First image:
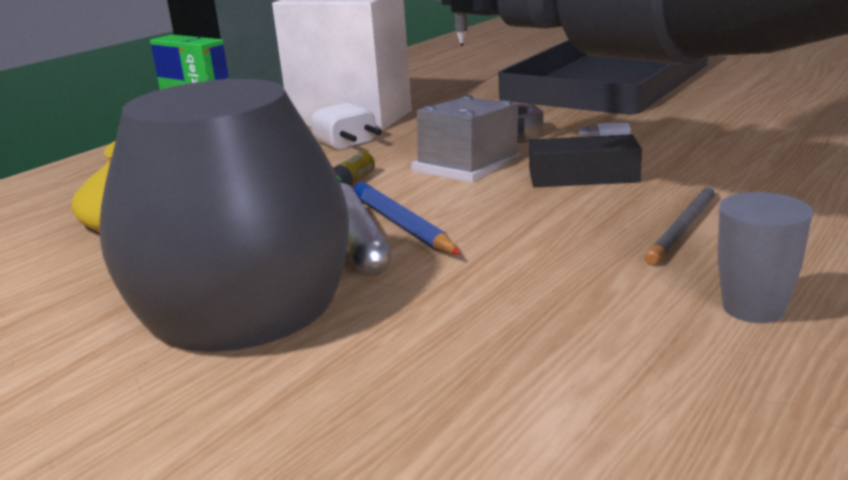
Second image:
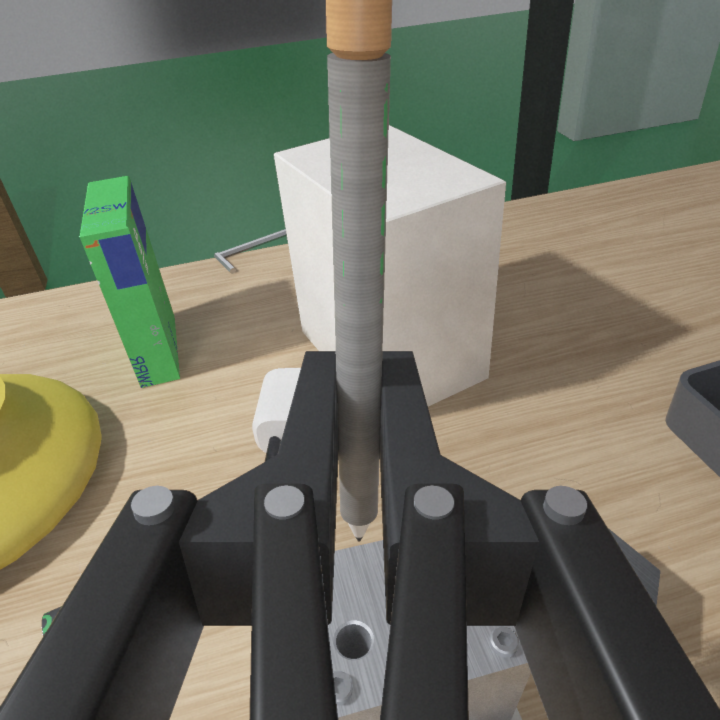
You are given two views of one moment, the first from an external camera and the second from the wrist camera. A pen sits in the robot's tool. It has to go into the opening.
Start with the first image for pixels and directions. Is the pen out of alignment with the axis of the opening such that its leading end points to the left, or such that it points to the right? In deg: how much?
2° right

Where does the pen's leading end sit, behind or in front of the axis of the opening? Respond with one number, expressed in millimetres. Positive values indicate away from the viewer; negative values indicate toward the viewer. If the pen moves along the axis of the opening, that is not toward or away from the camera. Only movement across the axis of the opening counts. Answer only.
+0.9

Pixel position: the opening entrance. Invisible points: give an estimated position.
(461, 111)

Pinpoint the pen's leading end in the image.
(462, 46)

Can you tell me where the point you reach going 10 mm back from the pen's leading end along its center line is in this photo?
(461, 28)

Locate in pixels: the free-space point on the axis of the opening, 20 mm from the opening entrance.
(461, 77)

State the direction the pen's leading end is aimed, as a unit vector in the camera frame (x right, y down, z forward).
[0.05, 0.94, 0.34]

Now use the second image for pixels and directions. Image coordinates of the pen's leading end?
(359, 540)

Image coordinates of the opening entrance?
(353, 639)

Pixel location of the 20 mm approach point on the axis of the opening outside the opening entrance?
(355, 592)

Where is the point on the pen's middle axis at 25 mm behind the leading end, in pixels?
(359, 447)

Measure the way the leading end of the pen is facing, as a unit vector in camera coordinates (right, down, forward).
[0.00, 0.81, 0.59]

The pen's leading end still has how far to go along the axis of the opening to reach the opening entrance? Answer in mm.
37.5 mm

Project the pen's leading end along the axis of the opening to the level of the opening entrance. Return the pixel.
(355, 637)

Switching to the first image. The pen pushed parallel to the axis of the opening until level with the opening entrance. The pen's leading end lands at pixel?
(461, 111)

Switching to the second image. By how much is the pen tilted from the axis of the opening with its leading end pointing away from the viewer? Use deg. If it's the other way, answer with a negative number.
-2

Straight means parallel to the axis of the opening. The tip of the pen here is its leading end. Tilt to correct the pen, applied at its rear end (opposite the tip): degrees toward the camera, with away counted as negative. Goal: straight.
2°
